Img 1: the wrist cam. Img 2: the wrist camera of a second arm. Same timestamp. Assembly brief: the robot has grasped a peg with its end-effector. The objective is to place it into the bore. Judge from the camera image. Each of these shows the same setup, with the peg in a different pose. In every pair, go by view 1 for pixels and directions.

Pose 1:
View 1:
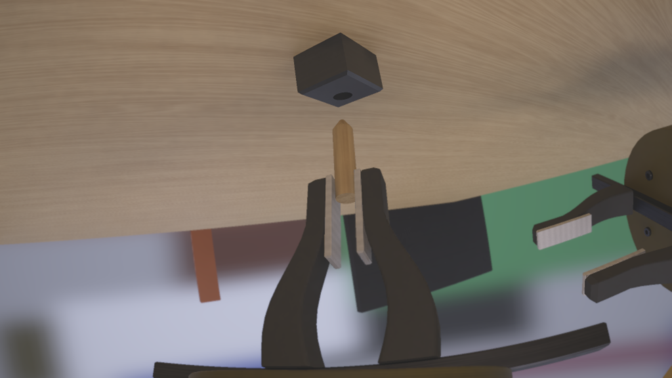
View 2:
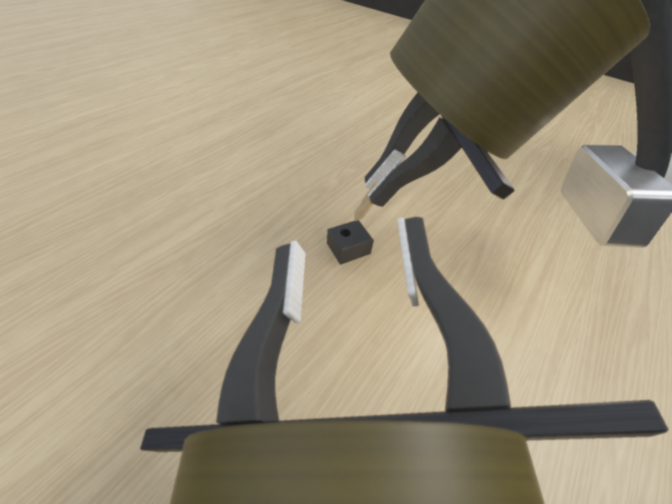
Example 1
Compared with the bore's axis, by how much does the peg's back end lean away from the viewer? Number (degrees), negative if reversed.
-22

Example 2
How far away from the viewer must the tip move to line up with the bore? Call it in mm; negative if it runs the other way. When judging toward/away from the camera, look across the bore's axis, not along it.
5.8
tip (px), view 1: (342, 121)
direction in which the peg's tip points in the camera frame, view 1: [-0.04, -0.87, 0.49]

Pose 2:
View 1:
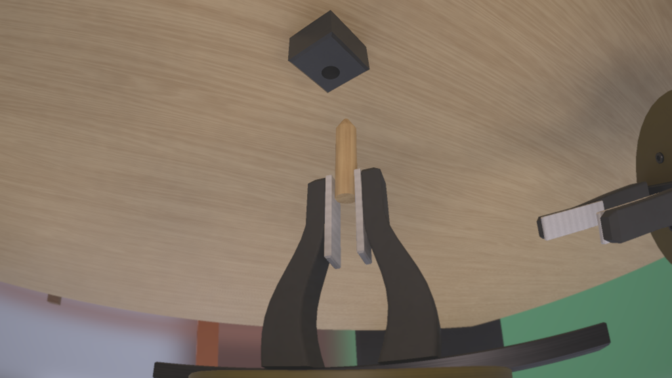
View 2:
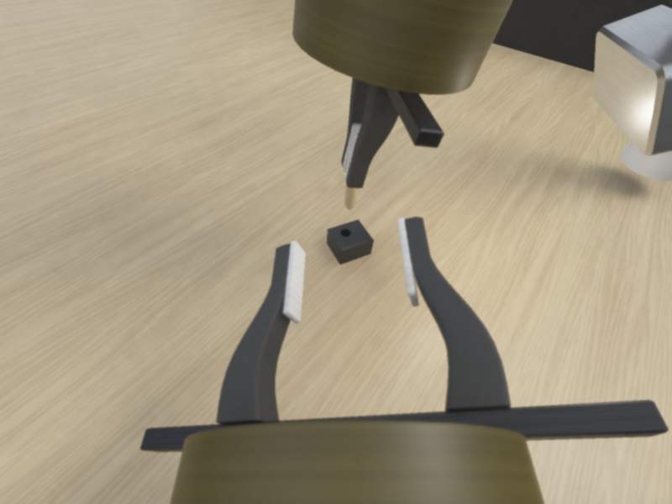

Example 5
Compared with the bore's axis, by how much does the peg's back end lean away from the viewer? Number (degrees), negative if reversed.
1

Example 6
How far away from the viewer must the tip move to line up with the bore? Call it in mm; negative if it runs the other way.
0.9
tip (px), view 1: (346, 120)
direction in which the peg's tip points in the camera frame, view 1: [0.01, -0.88, 0.47]

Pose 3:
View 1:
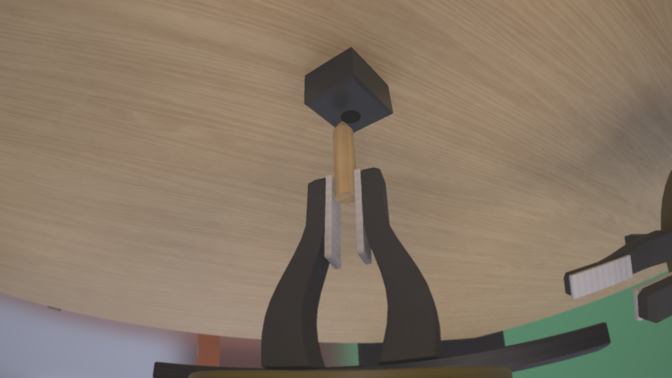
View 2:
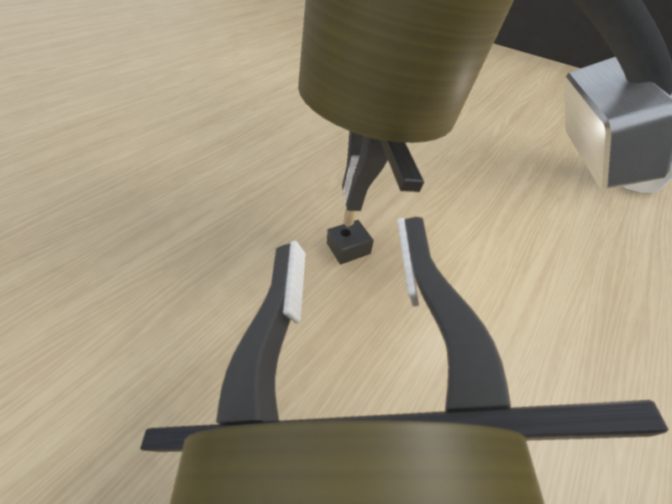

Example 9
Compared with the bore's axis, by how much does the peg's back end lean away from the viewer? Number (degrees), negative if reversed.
-2

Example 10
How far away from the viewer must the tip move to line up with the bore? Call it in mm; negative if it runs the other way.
0.9
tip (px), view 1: (342, 123)
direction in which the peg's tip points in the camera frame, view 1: [-0.04, -0.85, 0.53]

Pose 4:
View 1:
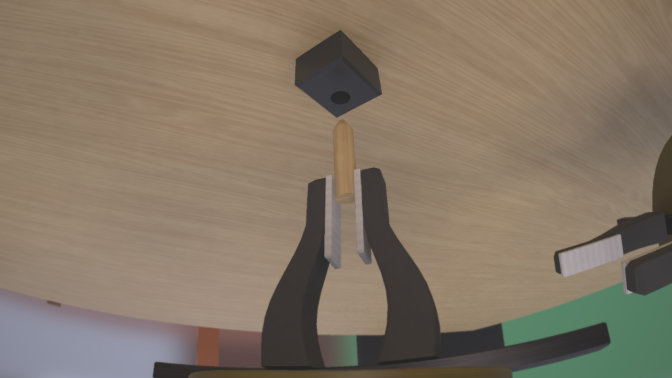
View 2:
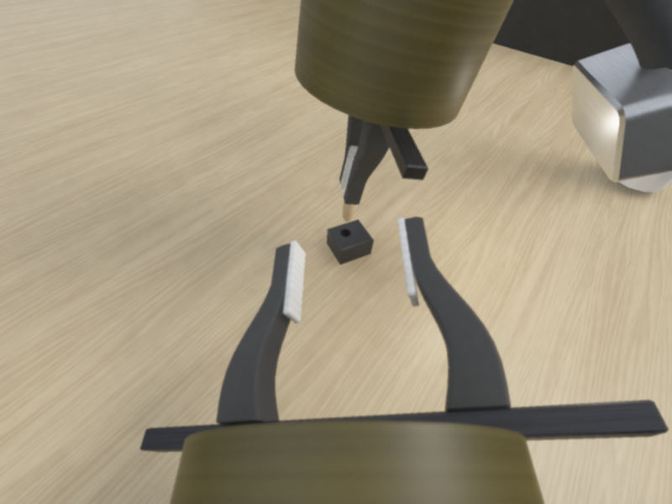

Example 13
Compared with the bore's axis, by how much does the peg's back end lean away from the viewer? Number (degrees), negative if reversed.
0

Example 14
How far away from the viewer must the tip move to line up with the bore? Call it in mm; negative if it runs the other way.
0.0
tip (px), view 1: (342, 121)
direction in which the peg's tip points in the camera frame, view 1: [-0.04, -0.87, 0.49]

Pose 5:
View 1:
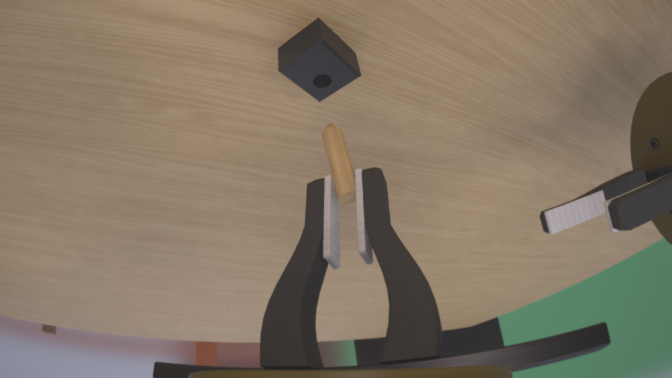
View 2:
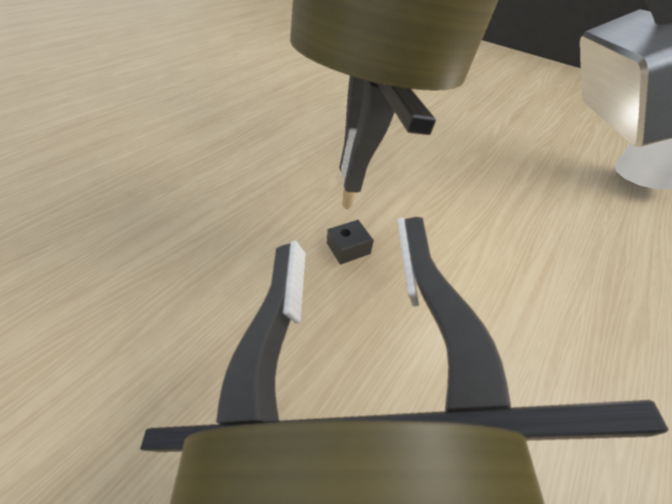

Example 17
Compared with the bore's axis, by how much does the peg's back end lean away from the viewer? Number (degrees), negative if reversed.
-2

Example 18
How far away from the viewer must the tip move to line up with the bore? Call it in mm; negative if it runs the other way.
-1.2
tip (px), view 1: (329, 125)
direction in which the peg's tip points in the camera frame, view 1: [-0.21, -0.82, 0.53]
